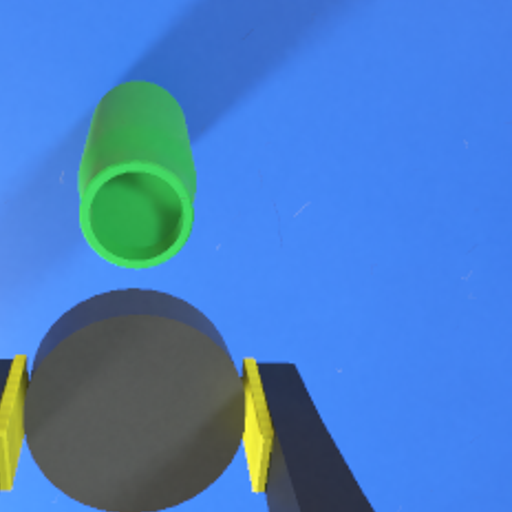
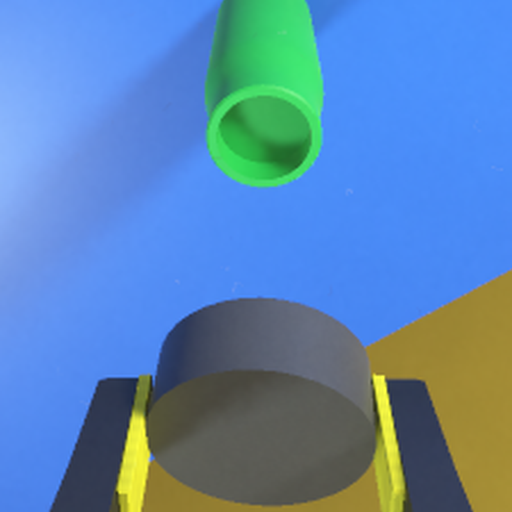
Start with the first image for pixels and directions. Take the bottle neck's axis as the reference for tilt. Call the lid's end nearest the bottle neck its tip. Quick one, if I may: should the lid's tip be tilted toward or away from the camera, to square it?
Toward

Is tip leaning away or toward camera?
away

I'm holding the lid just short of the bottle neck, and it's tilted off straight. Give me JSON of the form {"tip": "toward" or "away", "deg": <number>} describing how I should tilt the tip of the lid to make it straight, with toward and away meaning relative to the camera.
{"tip": "toward", "deg": 9}
